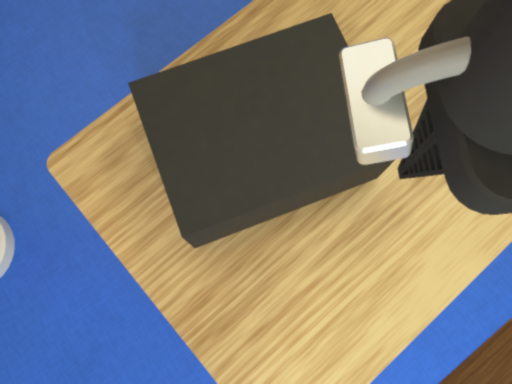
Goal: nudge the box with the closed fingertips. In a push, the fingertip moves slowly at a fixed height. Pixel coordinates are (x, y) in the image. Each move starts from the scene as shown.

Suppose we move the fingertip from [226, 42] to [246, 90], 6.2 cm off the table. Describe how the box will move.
It slides along with almost no turn.

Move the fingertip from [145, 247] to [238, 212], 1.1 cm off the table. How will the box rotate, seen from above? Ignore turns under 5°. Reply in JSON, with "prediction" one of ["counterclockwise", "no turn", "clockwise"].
{"prediction": "counterclockwise"}

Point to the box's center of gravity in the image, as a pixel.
[261, 134]
